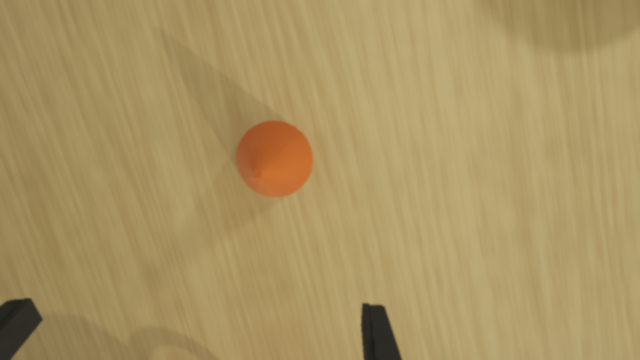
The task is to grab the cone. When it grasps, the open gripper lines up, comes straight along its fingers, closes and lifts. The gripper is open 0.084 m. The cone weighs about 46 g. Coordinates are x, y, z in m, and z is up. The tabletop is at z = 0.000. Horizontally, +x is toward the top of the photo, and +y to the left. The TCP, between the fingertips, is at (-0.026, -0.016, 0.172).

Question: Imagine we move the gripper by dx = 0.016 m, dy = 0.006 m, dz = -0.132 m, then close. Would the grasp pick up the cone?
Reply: Yes.

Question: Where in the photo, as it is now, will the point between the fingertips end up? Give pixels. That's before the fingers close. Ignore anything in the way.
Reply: (263, 170)

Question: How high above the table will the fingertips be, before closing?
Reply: 0.040 m

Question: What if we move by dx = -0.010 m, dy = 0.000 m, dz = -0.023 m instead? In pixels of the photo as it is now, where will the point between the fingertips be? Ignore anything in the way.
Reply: (224, 302)
